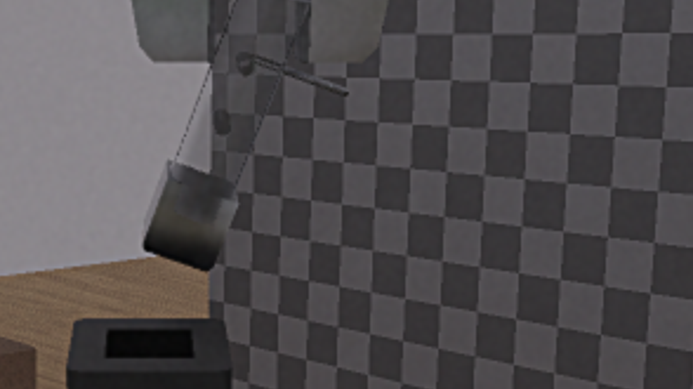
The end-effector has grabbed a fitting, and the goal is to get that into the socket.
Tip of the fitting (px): [174, 250]
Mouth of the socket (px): [149, 343]
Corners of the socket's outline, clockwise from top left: [107, 329], [191, 329], [194, 357], [104, 357]
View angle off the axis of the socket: 71°
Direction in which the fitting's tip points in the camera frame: [-0.34, 0.88, 0.34]
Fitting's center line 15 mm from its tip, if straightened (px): [175, 111]
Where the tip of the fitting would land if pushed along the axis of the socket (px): [174, 315]
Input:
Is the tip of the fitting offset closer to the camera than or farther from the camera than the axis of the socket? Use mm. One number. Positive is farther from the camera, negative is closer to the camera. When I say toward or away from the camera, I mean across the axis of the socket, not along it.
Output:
9
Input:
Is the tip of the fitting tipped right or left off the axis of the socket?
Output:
Left
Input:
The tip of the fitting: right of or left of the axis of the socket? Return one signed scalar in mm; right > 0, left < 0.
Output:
3
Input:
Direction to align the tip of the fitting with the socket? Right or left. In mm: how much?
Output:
3 mm left
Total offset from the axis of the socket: 10 mm
